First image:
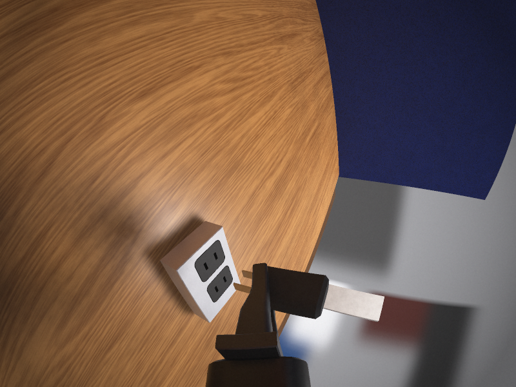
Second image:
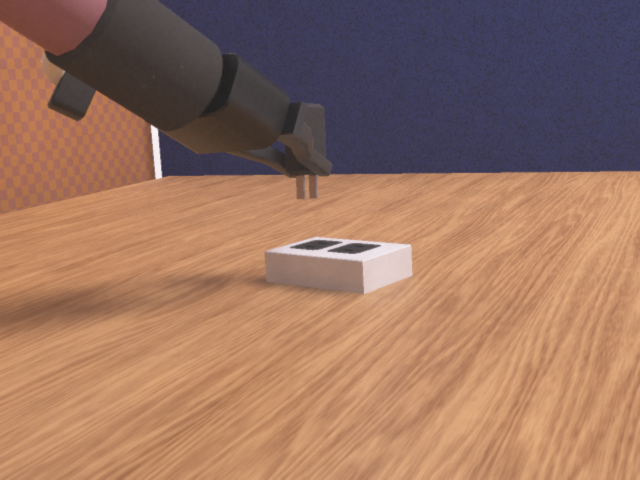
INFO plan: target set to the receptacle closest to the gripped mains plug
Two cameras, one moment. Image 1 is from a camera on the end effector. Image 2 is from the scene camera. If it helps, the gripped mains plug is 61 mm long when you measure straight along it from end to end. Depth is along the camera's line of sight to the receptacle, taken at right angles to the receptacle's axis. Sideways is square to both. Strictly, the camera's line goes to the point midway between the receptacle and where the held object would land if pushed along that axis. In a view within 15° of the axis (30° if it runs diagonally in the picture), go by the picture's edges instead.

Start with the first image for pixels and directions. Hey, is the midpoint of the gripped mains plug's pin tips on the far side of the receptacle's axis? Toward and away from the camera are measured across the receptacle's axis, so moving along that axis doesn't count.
no

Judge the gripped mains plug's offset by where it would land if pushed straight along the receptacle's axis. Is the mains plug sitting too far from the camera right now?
No

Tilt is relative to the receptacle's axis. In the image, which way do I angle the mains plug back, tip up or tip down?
Tip up

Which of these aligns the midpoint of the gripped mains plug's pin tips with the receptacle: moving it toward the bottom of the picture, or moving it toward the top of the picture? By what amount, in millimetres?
up, 5 mm

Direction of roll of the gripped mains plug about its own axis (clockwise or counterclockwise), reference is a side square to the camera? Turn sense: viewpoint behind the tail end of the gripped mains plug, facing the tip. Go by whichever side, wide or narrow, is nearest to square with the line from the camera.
clockwise
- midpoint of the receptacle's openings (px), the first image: [210, 261]
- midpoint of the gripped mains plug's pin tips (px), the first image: [238, 279]
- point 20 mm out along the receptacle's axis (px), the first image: [230, 269]
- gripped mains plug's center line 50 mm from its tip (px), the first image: [307, 294]
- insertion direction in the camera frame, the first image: [-0.86, -0.14, 0.50]
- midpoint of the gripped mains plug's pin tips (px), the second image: [307, 199]
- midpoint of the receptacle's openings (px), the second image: [316, 244]
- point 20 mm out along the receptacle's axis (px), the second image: [314, 214]
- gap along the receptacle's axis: 31 mm
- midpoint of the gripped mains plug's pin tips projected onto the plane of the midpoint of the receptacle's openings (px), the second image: [310, 246]
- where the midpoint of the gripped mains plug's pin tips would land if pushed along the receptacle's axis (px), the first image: [206, 265]
